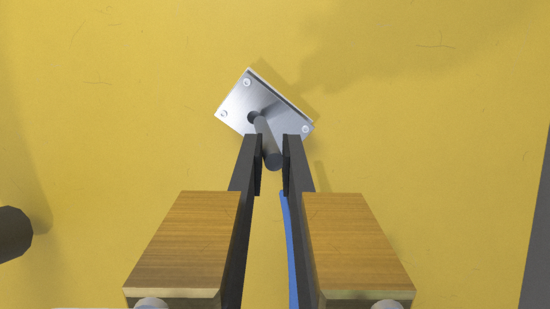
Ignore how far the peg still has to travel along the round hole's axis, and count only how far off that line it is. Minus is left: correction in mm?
-5.1 mm
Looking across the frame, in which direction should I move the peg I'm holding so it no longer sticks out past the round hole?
To the left.
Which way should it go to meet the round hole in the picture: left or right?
Left
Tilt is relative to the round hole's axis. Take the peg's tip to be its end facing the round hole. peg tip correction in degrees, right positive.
8
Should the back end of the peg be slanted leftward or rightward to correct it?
It should be slanted leftward.
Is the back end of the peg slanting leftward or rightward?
It slants rightward.
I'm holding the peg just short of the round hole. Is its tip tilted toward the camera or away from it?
Away from the camera.
